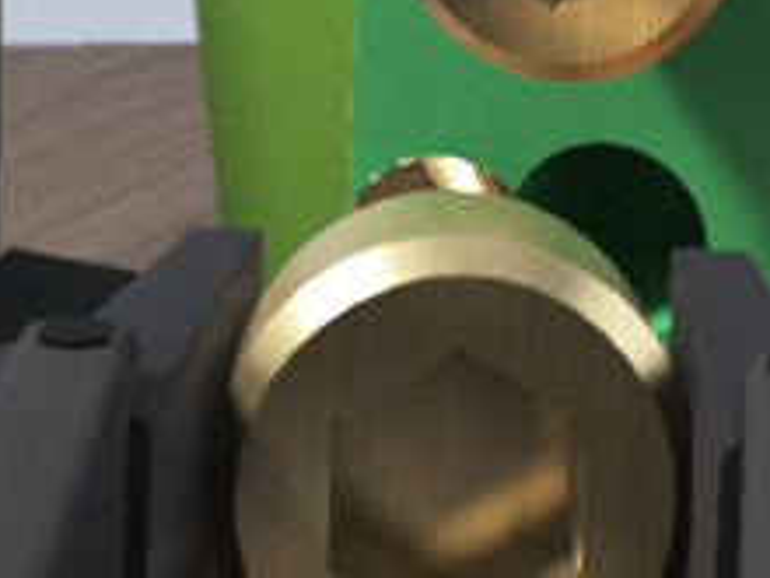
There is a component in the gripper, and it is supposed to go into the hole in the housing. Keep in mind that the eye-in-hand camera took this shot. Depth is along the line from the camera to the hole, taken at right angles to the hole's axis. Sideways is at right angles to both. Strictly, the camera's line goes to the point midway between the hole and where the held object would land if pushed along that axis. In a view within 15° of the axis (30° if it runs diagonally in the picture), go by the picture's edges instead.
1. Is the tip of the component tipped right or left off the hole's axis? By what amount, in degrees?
9° left

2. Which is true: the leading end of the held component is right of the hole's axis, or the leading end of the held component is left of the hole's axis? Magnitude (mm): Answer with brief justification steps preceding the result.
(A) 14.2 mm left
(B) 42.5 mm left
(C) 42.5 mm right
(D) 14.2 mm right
Tip at [434, 251], hole at [605, 243]
Gap along the axis ≈ 10.4 mm
Pushed straight in, it lands at [459, 218]
Its miss has a component of 137.3 px left
Scale that way ≈ 9.68 px/mm
Offset = 137.3 / 9.68 = 14.2 mm
So: A

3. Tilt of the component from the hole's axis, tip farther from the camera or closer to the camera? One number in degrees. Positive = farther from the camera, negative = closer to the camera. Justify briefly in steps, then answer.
Tip at [434, 251]
50 mm back along its center line: [447, 389]
If it were straight, that would be at [270, 470]
The difference has a component of 152.9 px closer to the camera
At about 12.49 px/mm, that's 152.9 / 12.49 = 12.2 mm
Its rear end leans asin(12.2 / 50) = 14° that way, so its tip points farther from the camera
So: 14

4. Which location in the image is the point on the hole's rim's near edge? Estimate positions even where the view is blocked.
[657, 159]

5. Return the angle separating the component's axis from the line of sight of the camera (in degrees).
11

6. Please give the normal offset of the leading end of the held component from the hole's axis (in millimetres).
15.7
